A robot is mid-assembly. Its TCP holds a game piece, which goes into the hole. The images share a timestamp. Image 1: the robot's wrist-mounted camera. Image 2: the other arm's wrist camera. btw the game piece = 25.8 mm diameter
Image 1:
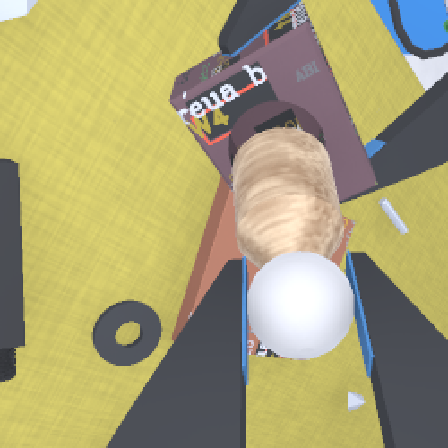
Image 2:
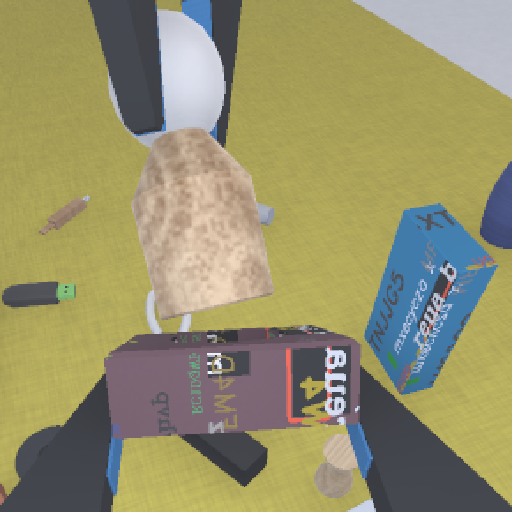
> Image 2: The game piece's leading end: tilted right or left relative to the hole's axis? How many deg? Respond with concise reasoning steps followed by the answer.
Leading end at [217, 307]
30 mm back along its center line: [184, 162]
If it were straight, that would be at [208, 157]
The difference has a component of 24.8 px left
At about 4.85 px/mm, that's 24.8 / 4.85 = 5.1 mm
Its back end leans asin(5.1 / 30) = 10° that way, so its leading end points right
So: 10° right
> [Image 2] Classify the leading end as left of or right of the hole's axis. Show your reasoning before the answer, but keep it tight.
Leading end at [217, 307], hole at [228, 335]
Gap along the axis ≈ 6.3 mm
Pushed straight in, it lands at [218, 336]
Its miss has a component of 10.0 px left
Scale that way ≈ 4.43 px/mm
Offset = 10.0 / 4.43 = 2.3 mm
So: Left
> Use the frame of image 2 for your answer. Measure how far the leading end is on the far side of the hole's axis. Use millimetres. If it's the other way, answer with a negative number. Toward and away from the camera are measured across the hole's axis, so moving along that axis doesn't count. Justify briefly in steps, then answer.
Image 2: leading end at [217, 307], hole at [228, 335]
Image 1: leading end at [281, 169], hole at [277, 150]
Let g be the gap along the axis, d the offset away from image 2's camera, and s the offset to the right in image 2
s ≈ -2.3 mm
In image 2 it looks 6.3 mm out along the axis: 1.0 g + 0.09 d = 6.3
In image 1 it looks 0.7 mm across the axis (right is positive): -0.93 d - 0.38 s = 0.7
Solving: g = 6.3 mm, d = 0.2 mm
So: 0.2
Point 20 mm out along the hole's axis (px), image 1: [280, 191]
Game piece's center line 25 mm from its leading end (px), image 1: [291, 239]
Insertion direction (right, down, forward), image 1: [-0.08, -0.73, 0.68]
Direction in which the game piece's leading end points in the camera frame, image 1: [-0.12, -0.83, 0.54]
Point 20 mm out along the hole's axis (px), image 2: [224, 241]
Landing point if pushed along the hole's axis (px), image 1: [280, 157]
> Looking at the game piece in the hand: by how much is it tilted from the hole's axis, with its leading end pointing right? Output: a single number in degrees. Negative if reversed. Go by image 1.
-2
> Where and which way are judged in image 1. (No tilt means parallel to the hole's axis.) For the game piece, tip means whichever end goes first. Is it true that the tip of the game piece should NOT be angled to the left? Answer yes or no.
yes
